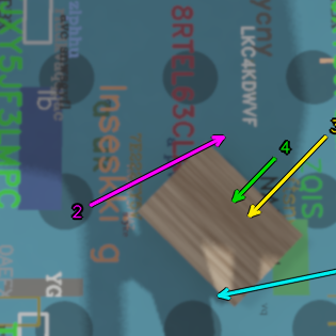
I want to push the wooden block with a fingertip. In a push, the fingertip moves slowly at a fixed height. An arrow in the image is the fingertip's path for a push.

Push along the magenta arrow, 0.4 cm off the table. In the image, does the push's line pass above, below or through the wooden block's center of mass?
Above it

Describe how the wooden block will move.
It slides, and turns clockwise by about 15° (seen from above).
